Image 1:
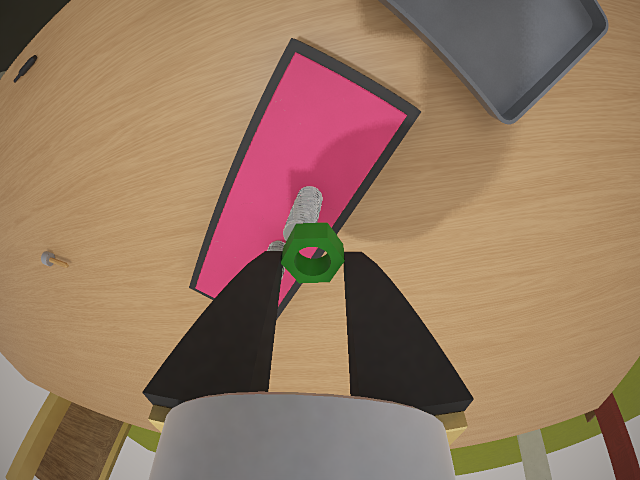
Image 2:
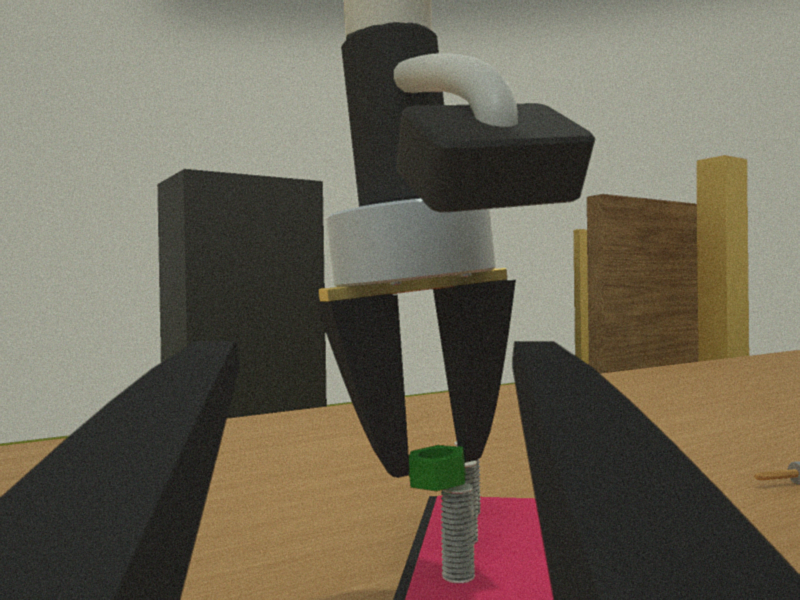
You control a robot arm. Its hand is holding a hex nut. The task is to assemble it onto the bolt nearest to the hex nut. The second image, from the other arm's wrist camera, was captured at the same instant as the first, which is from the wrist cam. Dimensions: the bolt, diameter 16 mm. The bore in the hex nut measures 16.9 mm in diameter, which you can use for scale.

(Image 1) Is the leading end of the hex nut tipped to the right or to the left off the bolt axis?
left

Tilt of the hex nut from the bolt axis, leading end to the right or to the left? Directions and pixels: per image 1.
left

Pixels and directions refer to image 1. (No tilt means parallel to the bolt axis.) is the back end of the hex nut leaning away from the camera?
no

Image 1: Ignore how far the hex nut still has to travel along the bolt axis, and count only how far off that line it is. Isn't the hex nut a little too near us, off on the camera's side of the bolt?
No

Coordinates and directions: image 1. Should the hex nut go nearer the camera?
Yes

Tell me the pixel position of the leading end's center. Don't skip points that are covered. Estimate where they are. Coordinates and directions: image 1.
(313, 244)

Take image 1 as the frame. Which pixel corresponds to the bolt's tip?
(297, 235)

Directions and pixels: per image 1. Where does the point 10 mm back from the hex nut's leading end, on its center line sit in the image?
(312, 257)

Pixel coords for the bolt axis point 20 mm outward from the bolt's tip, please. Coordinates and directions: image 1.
(290, 259)

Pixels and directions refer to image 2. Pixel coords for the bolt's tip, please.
(457, 486)

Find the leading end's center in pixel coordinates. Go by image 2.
(438, 481)

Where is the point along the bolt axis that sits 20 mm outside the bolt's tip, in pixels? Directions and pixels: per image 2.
(456, 444)

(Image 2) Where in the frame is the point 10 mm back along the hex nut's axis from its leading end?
(436, 460)

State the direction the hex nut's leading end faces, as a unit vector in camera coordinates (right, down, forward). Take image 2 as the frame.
[0.11, 0.99, 0.05]

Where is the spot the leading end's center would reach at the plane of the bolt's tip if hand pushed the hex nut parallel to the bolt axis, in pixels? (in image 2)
(438, 486)

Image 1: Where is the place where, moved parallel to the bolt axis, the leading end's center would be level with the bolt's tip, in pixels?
(314, 242)

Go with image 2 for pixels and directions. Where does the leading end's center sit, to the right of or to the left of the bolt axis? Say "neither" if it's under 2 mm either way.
left

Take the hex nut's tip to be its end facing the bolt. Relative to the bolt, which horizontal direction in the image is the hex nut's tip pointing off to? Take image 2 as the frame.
Right

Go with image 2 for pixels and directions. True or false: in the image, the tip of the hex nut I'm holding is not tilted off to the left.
True
